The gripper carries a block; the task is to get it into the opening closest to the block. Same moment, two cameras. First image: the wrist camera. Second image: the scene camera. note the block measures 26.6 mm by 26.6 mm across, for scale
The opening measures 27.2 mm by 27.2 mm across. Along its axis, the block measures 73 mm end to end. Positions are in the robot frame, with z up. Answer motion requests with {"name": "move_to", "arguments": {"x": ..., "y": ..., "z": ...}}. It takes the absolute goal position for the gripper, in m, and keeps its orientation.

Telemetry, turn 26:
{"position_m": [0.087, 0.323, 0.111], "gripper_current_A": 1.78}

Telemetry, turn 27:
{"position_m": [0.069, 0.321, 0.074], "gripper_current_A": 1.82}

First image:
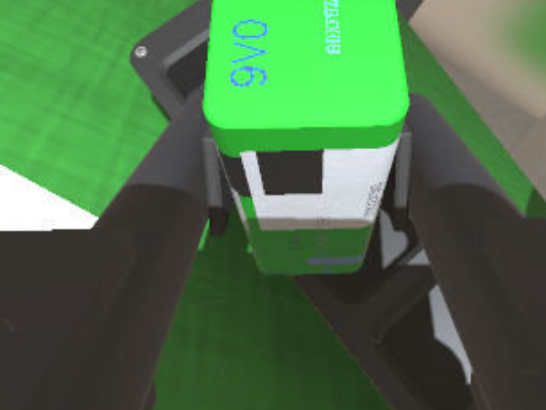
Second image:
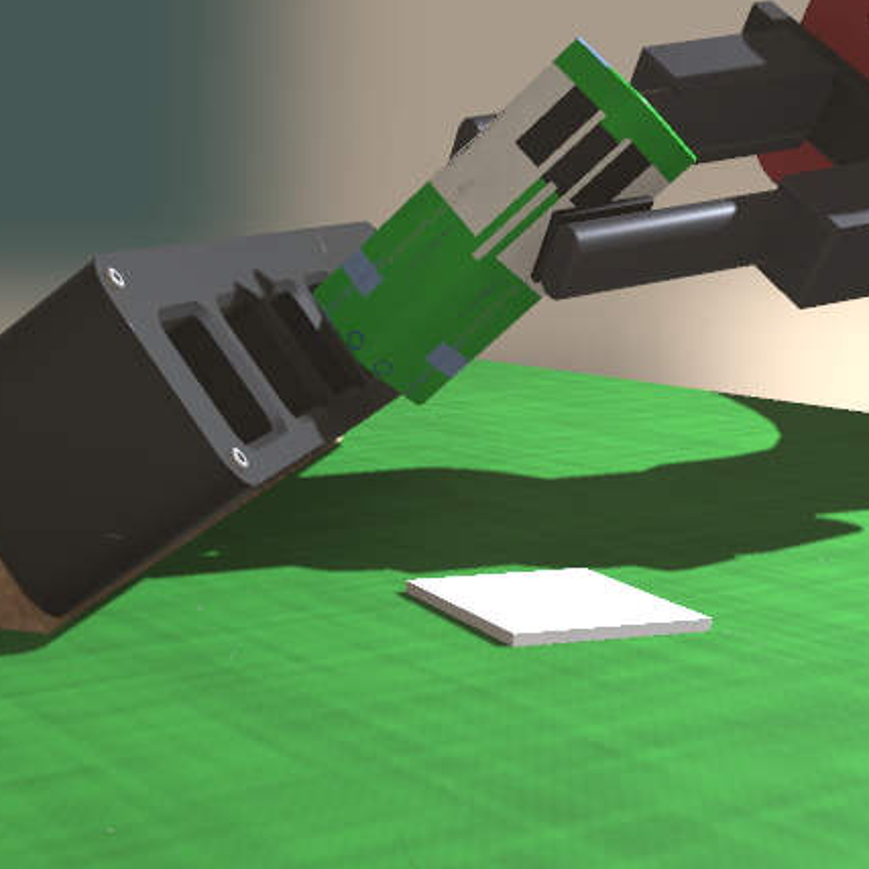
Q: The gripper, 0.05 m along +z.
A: {"name": "move_to", "arguments": {"x": 0.069, "y": 0.321, "z": 0.124}}
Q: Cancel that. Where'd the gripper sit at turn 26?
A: [0.087, 0.323, 0.111]
